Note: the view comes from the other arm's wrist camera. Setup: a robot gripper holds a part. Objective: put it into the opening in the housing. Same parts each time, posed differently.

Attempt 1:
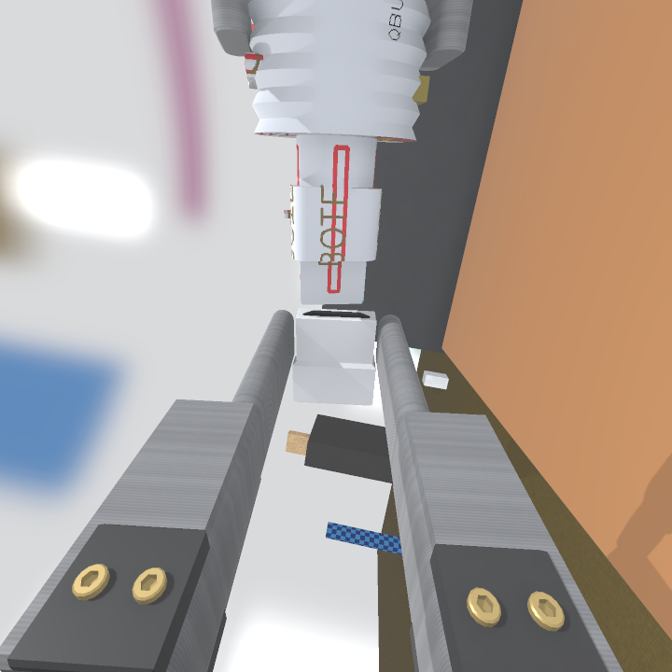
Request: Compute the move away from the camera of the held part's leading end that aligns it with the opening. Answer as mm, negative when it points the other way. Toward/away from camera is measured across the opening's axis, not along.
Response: 0.9
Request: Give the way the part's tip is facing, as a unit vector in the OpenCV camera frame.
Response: [-0.03, 0.89, 0.45]

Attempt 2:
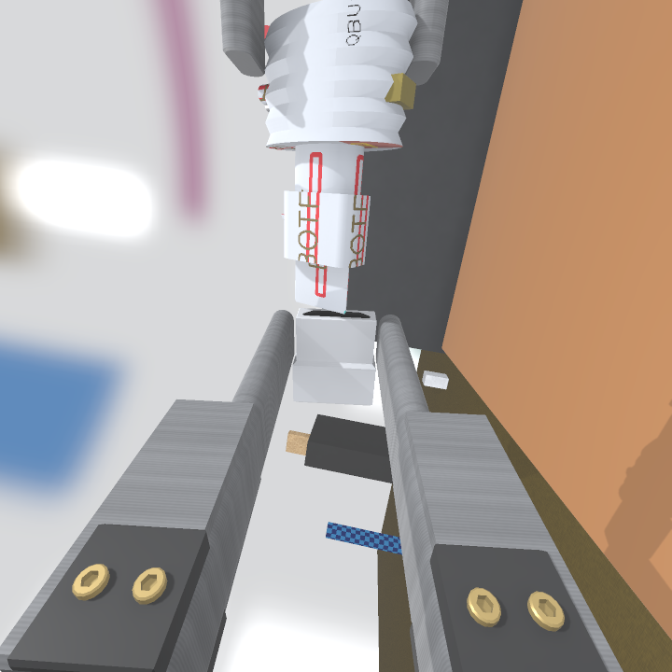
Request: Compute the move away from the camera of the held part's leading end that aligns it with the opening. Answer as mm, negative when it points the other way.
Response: -0.6
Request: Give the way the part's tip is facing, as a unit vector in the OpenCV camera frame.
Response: [-0.05, 0.92, 0.39]

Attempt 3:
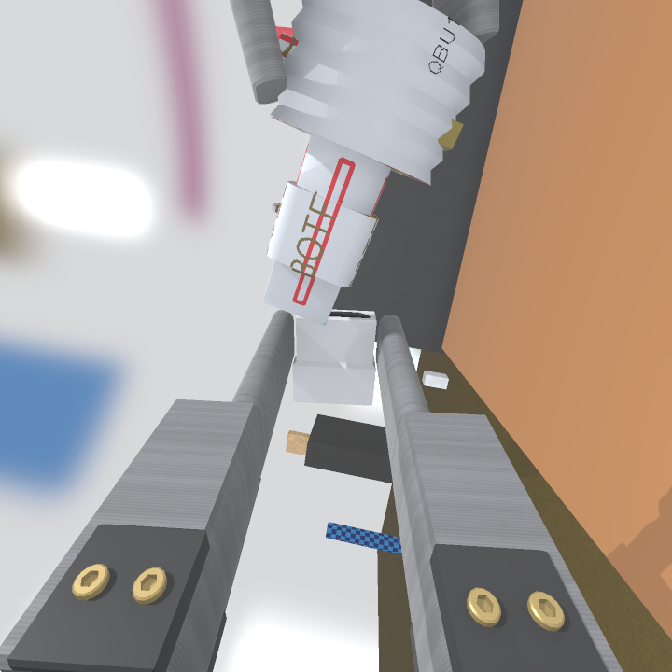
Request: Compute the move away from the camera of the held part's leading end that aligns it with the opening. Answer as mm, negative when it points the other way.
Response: 8.6
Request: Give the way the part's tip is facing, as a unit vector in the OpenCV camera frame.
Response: [-0.35, 0.83, 0.44]

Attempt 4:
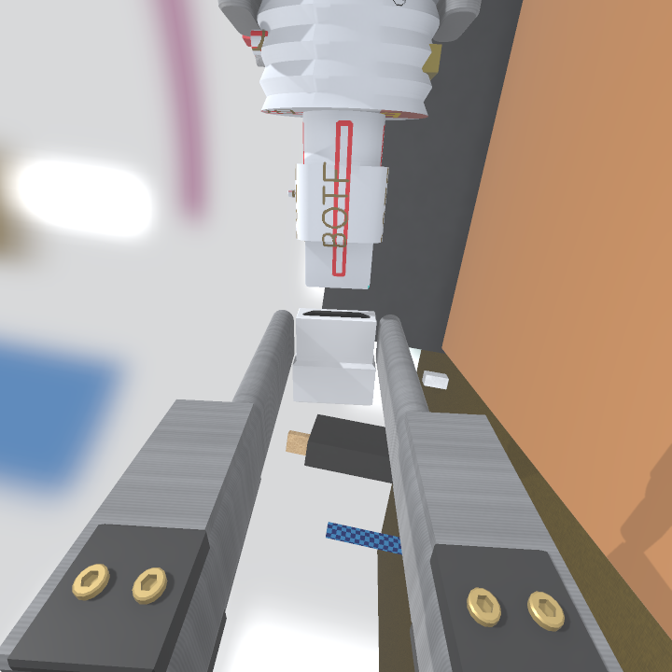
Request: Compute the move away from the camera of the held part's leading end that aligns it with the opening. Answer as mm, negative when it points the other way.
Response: 0.0
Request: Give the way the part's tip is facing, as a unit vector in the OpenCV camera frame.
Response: [-0.03, 0.89, 0.45]

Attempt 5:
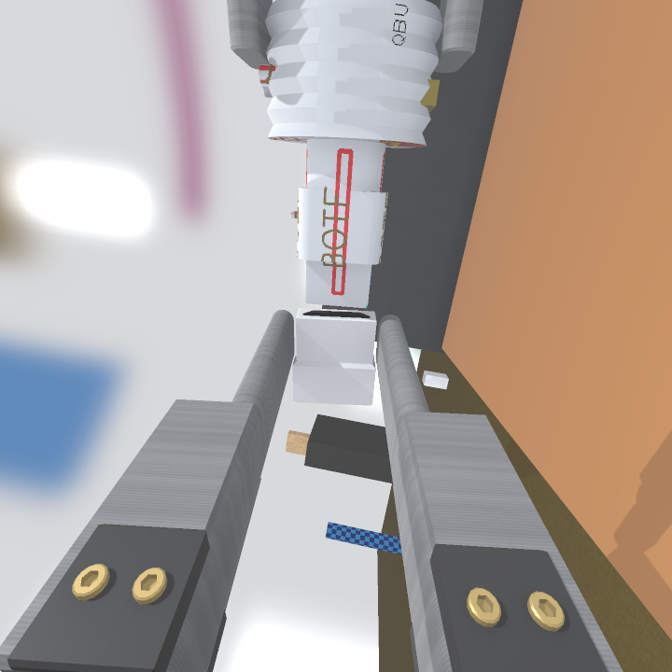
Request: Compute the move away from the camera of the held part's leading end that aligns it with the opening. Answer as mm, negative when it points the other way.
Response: 0.0
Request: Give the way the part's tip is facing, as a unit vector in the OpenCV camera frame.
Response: [-0.05, 0.91, 0.42]

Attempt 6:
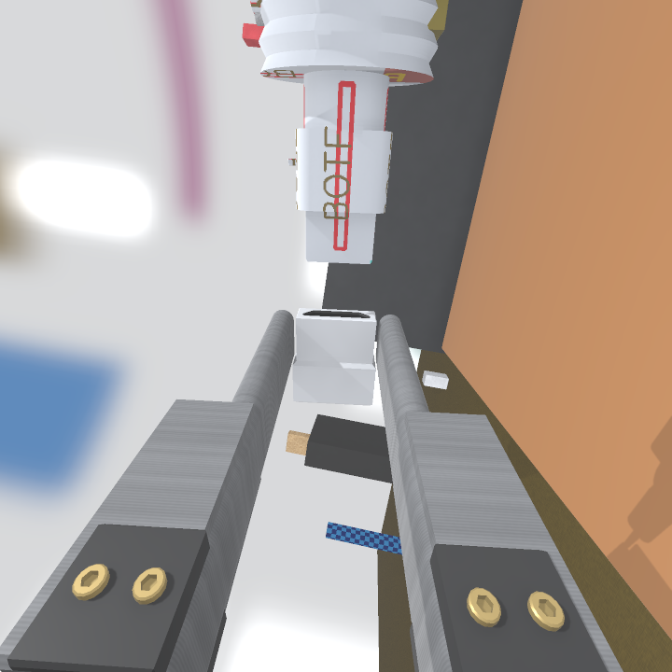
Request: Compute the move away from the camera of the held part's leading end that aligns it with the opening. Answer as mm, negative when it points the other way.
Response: -0.4
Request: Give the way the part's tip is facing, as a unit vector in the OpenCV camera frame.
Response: [-0.03, 0.90, 0.44]

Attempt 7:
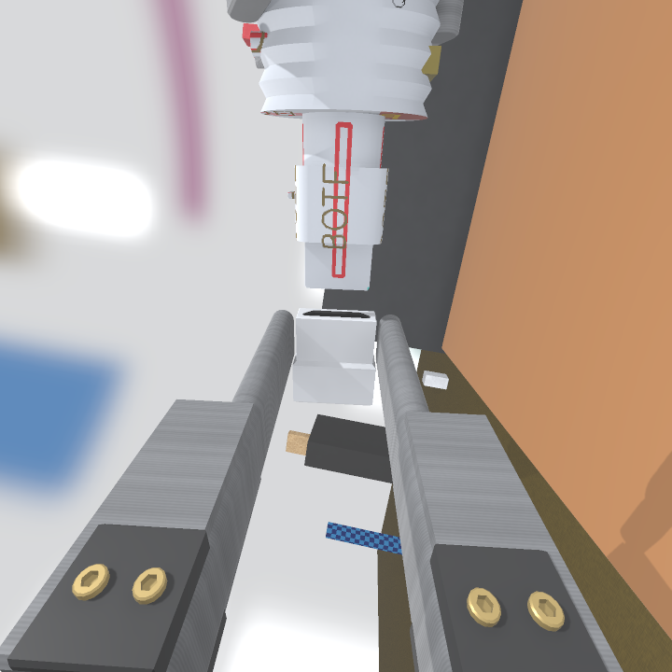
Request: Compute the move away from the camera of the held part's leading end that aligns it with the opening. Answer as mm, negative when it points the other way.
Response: 0.3
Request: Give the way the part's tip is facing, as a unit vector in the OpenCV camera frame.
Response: [-0.03, 0.89, 0.45]

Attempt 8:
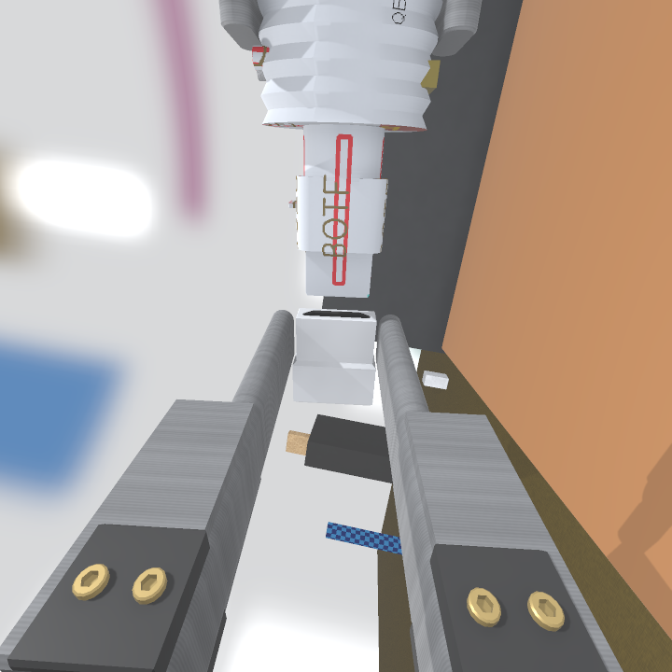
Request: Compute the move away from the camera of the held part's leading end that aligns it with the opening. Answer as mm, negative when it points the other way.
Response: 0.0
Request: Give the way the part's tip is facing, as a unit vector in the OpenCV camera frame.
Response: [-0.03, 0.89, 0.45]
